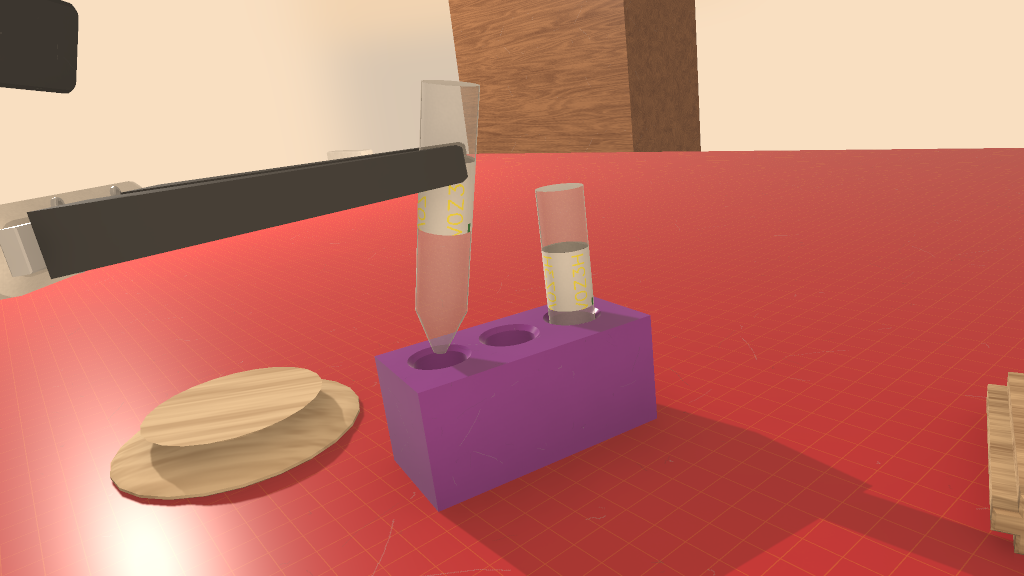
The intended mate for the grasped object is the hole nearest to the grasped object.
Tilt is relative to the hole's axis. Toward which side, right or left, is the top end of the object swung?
right
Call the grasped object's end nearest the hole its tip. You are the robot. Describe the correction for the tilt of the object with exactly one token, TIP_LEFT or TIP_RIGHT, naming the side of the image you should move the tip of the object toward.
TIP_RIGHT
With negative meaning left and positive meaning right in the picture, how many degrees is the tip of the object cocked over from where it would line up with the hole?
-10°
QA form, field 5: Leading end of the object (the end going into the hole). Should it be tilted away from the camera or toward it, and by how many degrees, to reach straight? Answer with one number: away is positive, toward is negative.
-7°
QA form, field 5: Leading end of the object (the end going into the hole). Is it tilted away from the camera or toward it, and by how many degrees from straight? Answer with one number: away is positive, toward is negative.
7°
